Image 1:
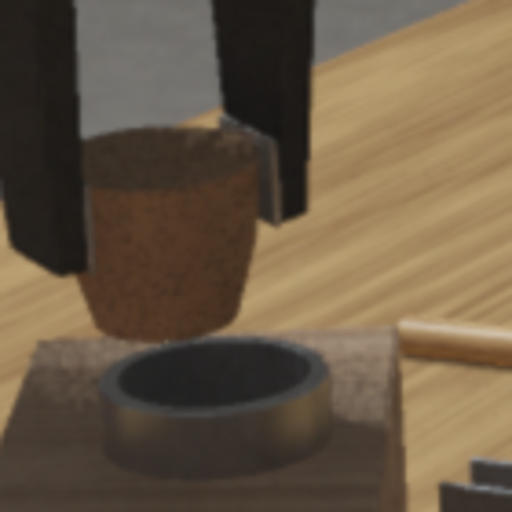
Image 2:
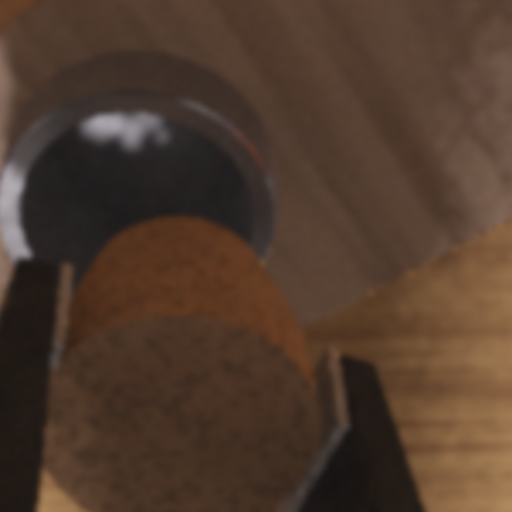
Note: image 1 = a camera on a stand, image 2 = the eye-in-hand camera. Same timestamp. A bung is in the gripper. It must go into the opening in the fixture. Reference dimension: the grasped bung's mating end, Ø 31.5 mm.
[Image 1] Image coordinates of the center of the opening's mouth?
(214, 373)
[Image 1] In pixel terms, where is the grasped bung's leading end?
(166, 316)
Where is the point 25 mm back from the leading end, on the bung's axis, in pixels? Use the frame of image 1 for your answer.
(156, 176)
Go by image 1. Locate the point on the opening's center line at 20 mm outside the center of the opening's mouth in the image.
(207, 262)
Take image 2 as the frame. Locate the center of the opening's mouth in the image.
(135, 219)
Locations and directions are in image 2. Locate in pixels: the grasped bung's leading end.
(177, 294)
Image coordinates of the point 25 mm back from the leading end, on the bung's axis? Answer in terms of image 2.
(177, 415)
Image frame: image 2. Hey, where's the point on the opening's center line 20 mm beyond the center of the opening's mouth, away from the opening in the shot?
(127, 306)
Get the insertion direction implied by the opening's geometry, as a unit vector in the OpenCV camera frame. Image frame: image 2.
[0.03, -0.64, 0.77]
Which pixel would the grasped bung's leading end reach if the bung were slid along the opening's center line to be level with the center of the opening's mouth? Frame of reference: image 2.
(179, 246)
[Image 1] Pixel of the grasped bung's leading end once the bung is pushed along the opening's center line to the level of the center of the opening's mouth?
(171, 380)
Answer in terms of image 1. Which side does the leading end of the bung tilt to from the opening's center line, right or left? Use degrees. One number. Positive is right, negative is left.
0
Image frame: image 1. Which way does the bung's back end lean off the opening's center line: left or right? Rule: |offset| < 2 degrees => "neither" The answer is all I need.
neither
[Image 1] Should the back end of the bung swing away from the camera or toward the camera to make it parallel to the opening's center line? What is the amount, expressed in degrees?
away, 2 degrees
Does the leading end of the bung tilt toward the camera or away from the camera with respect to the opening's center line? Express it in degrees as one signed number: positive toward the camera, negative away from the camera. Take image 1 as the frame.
-2
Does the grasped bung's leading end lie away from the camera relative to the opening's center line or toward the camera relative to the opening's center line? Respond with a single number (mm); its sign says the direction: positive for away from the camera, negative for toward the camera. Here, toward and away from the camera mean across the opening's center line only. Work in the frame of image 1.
-2
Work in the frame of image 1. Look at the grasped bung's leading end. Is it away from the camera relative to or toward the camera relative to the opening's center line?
toward
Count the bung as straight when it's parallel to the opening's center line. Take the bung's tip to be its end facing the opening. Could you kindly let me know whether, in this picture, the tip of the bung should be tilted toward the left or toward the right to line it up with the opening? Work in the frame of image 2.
The tip should be tilted toward the right.
